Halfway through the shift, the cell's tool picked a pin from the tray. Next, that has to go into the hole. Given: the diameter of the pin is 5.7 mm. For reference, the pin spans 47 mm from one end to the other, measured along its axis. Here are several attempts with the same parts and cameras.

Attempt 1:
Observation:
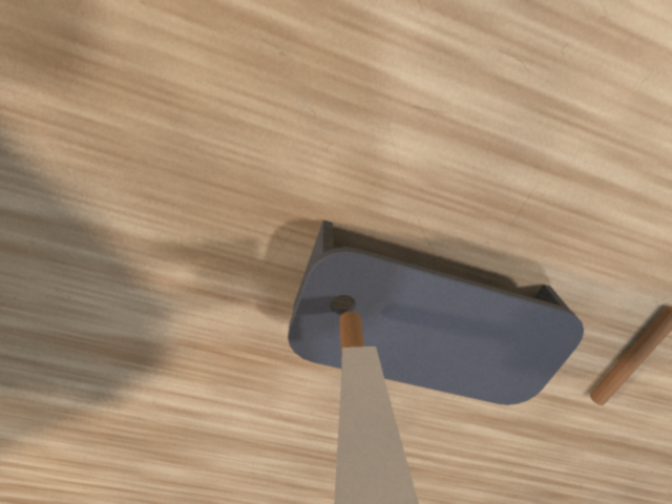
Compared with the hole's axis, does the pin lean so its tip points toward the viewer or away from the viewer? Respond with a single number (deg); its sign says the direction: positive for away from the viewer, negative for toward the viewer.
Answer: 0

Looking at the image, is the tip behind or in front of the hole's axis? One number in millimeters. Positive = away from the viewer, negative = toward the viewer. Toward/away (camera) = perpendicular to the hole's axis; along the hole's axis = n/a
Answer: -0.9
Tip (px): (350, 319)
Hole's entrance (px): (343, 305)
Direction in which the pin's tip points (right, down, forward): [-0.03, -0.50, 0.86]

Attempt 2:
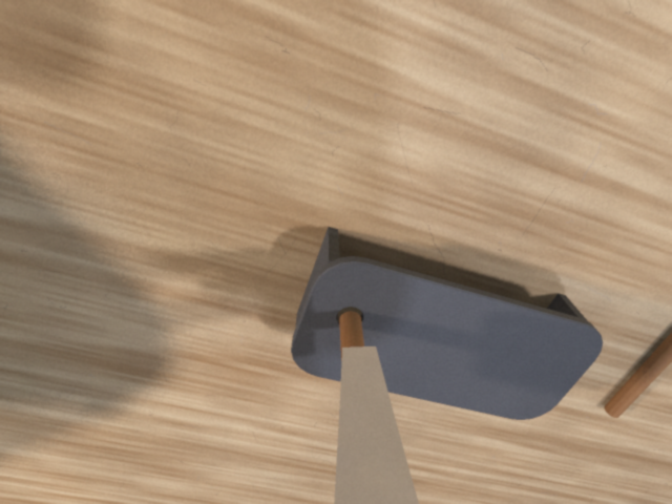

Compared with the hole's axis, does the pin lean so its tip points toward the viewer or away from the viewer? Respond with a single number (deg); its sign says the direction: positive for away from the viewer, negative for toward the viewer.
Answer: 0

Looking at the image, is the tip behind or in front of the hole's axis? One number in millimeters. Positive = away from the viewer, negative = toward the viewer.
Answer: 0.0
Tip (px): (350, 319)
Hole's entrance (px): (350, 317)
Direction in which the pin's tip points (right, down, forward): [-0.03, -0.50, 0.86]

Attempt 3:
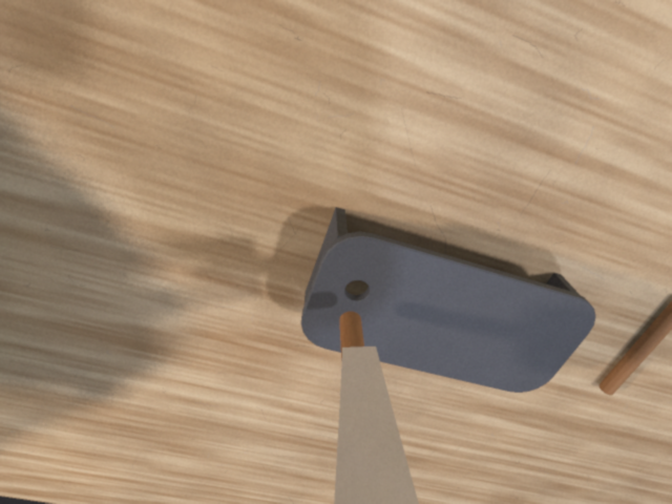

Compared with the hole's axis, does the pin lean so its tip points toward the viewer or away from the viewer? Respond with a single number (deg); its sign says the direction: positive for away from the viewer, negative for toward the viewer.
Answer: 0

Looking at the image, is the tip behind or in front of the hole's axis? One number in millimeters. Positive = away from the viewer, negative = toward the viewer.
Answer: 2.0
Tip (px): (350, 319)
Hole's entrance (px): (357, 290)
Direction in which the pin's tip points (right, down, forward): [-0.03, -0.50, 0.86]

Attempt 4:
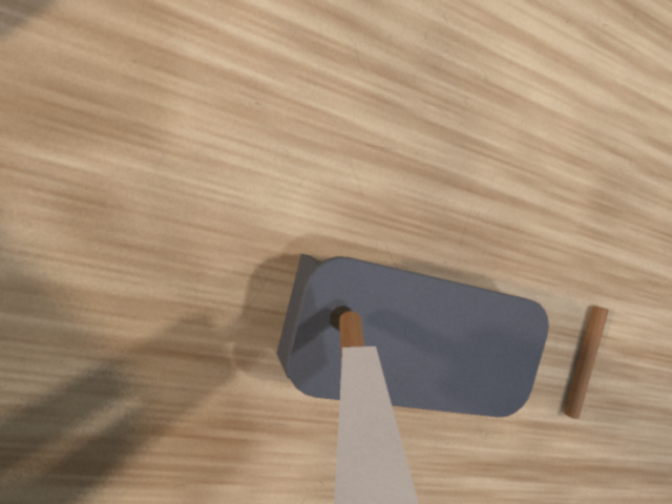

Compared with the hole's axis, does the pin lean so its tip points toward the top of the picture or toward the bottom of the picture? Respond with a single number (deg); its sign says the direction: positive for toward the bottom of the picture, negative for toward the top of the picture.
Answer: -22

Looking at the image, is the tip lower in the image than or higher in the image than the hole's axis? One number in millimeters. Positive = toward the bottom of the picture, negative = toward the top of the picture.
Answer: -1.6
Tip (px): (350, 319)
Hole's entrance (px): (342, 318)
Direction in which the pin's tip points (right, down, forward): [-0.03, -0.50, 0.86]
